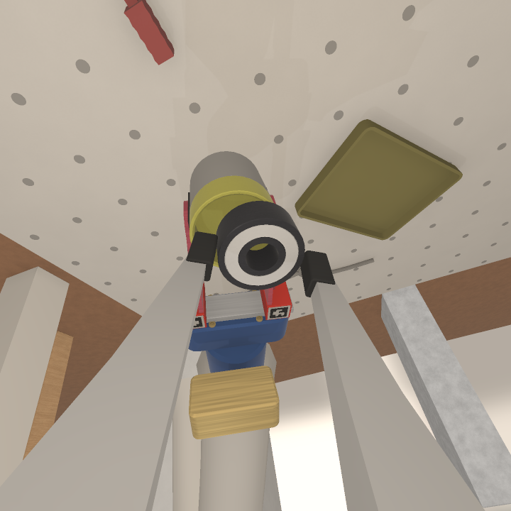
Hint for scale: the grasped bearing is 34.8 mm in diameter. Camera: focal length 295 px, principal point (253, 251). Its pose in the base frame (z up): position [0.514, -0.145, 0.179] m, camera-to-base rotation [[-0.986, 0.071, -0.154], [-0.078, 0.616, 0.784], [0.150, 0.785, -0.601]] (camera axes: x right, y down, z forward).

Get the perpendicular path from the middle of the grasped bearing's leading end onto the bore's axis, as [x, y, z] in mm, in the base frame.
[8.2, -1.2, -0.3]

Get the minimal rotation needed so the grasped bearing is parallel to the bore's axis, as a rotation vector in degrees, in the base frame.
[-1, -1, 0]

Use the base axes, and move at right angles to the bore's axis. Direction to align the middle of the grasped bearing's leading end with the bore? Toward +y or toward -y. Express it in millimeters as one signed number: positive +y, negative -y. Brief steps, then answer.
Move to the right ≈ -7.7 mm, along [-0.97, -0.23, -0.07]
Move away from the viewer ≈ -3.2 mm, along [-0.24, 0.93, 0.27]
y: -7.7 × -0.23 + -3.2 × 0.93 = -1.2 mm
Answer: -1.2

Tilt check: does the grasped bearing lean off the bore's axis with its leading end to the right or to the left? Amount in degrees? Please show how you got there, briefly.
Leading end at (256, 237)
10 mm back along its center line: (260, 250)
If it were straight, that would be at (260, 251)
The difference has a component of 0.2 px to the left
At about 2.46 px/mm, that's 0.2 / 2.46 = 0.1 mm
Its rear end leans asin(0.1 / 10) = 1° that way, so its leading end points to the right
Answer: Right, 1°

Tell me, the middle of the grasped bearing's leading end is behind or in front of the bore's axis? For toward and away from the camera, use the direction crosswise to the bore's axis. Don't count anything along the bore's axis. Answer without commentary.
Behind

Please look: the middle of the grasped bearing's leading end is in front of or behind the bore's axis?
Behind

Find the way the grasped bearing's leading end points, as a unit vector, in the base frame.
[-0.01, 0.29, -0.96]

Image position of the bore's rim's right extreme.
(276, 223)

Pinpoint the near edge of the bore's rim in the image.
(225, 197)

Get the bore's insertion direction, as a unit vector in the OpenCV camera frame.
[-0.17, -0.58, 0.80]

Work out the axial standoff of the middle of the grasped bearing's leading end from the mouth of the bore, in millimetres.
2.0 mm

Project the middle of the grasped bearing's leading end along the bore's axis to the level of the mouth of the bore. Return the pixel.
(255, 235)

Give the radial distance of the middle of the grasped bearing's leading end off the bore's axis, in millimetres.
8.3 mm
